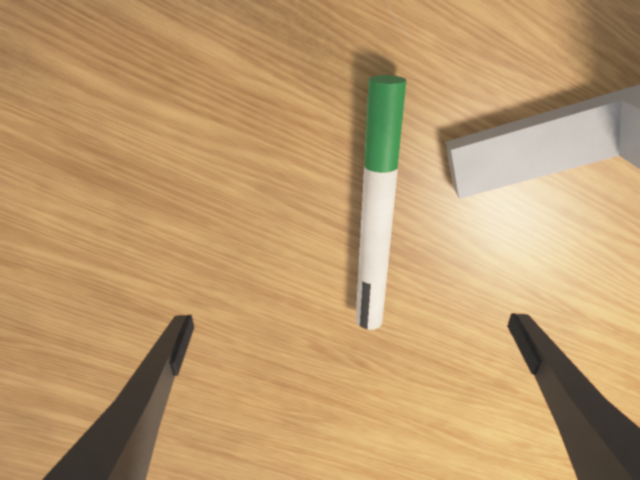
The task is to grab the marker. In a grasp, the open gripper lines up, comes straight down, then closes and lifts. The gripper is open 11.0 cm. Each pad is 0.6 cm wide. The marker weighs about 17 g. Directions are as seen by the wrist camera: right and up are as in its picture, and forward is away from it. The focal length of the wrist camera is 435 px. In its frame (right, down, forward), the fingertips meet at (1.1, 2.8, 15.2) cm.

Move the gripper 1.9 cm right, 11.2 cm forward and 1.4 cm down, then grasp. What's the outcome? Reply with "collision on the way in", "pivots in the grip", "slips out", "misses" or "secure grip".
secure grip

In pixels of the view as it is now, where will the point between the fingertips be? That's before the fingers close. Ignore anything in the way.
(369, 309)

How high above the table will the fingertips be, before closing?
0.4 cm

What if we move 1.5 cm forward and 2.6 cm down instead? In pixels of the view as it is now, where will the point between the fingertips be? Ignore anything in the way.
(348, 380)

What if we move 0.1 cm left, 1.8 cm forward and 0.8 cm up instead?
(345, 291)
